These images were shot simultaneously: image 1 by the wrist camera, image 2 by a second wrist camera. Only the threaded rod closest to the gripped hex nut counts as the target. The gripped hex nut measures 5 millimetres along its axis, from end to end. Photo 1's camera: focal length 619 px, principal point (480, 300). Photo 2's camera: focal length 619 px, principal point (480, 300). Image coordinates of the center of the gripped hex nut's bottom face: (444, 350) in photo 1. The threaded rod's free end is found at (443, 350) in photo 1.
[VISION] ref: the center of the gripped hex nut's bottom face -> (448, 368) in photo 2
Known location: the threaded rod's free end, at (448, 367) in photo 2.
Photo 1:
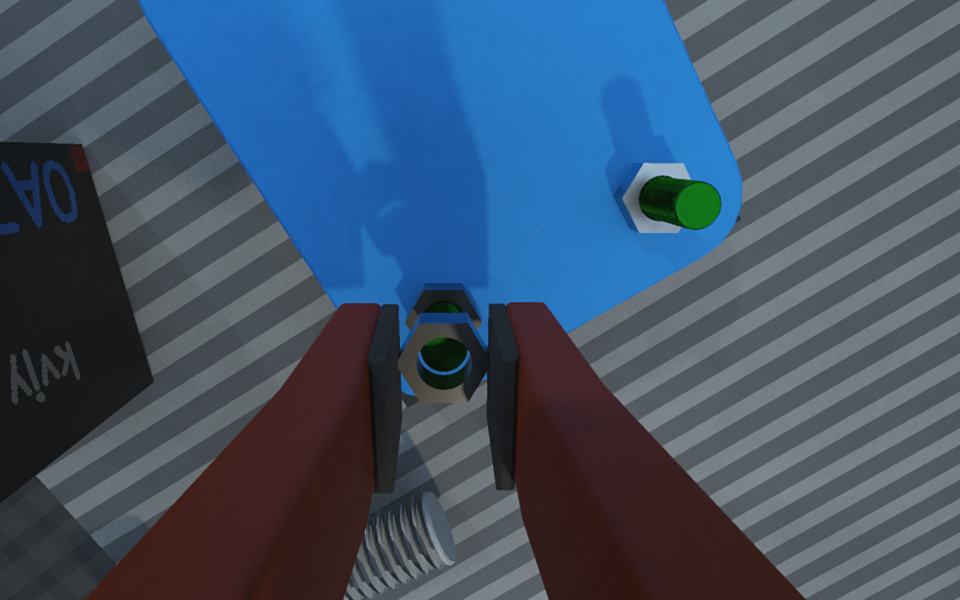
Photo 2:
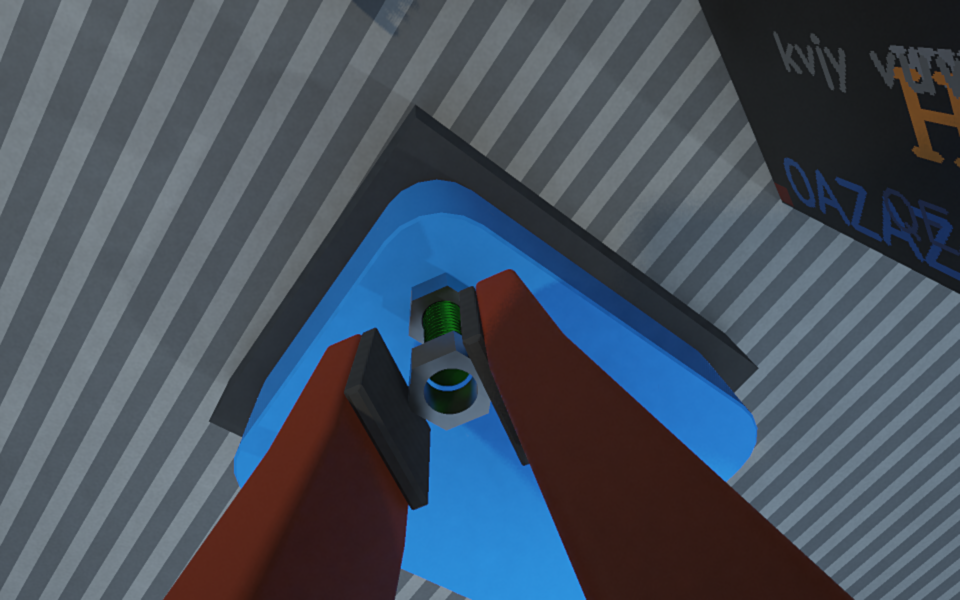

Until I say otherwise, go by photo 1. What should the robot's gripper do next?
It's lined up and straight, so guide it straight on.
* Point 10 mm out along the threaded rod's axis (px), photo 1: (444, 379)
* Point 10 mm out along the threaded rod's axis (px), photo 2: (453, 415)
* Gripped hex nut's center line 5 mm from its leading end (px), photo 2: (451, 391)
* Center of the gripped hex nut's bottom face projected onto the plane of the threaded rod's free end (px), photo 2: (448, 368)
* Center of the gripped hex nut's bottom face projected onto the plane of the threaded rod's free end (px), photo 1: (444, 349)
